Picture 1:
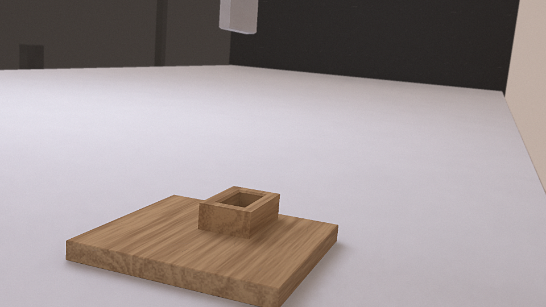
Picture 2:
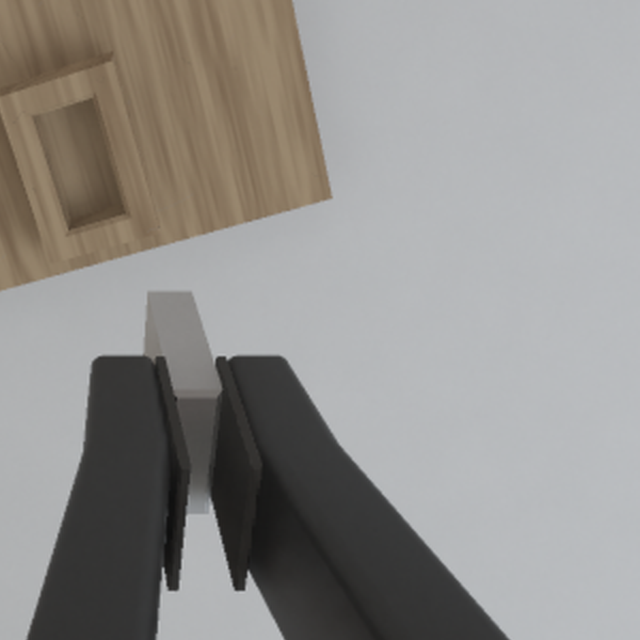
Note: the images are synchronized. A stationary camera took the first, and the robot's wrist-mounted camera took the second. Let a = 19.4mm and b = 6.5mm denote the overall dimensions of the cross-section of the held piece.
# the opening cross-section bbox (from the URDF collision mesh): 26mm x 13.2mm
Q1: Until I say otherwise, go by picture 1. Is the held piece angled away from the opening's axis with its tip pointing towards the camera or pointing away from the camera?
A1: towards

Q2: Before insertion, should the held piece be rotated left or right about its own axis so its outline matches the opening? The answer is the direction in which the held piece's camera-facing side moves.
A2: right

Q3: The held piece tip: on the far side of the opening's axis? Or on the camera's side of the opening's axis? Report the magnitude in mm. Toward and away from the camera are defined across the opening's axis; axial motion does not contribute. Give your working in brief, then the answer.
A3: Picture 1: tip at (237, 31), opening at (241, 198)
Picture 2: tip at (164, 346), opening at (79, 167)
Let g be the gap along the axis, d the offset away from picture 1's camera, and s the offset to the right in picture 1
s ≈ -7.3 mm
In picture 1 it looks 78.6 mm out along the axis: 0.96 g + 0.26 d = 78.6
In picture 2 it looks 16.4 mm across the axis (right is positive): 0.73 d - 0.68 s = 16.4
Solving: g = 77.6 mm, d = 15.7 mm
Final answer: far side, 15.7 mm

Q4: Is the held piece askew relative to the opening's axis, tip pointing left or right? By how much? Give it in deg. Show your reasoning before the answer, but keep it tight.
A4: Tip at (237, 31)
10 mm back along its center line: (239, 10)
If it were straight, that would be at (239, 9)
The difference has a component of 0.3 px left
At about 2.12 px/mm, that's 0.3 / 2.12 = 0.1 mm
Its rear end leans asin(0.1 / 10) = 1° that way, so its tip points right
Final answer: right, 1°

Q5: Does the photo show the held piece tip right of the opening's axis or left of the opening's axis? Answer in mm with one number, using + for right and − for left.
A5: -7.3

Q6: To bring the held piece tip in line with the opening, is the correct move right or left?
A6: right
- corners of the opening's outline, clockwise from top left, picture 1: (217, 201), (239, 190), (264, 194), (243, 206)
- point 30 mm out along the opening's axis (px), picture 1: (246, 135)
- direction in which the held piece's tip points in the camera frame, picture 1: [-0.06, 1.00, 0.08]
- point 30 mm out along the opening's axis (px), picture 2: (74, 208)
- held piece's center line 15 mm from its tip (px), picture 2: (176, 397)
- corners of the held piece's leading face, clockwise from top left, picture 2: (151, 293), (185, 293), (176, 396), (144, 396)
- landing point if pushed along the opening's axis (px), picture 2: (151, 201)
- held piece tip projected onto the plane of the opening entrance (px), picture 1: (227, 188)

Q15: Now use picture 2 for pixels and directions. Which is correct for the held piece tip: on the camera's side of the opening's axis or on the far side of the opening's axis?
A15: far side

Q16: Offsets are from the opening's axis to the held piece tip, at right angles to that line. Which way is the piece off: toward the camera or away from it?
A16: Away from the camera, 7.4 mm.
